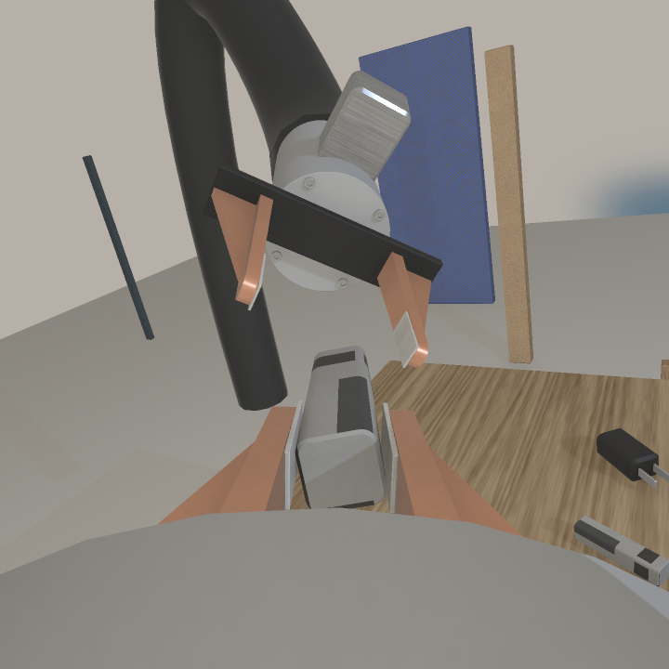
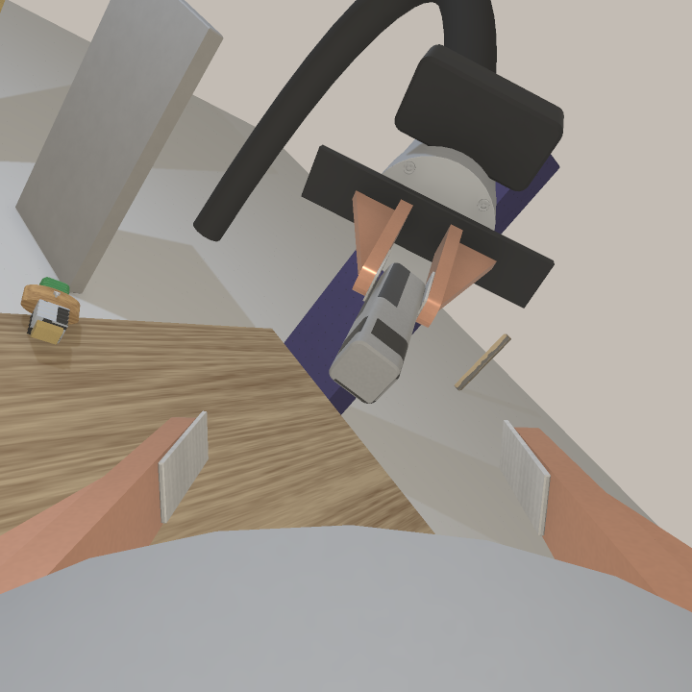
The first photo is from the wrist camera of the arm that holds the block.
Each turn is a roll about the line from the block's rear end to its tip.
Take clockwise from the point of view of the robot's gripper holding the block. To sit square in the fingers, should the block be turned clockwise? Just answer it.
yes

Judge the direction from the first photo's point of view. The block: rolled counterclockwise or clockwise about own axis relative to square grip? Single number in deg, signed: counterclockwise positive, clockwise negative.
12

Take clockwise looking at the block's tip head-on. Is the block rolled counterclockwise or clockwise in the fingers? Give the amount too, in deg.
clockwise, 12°
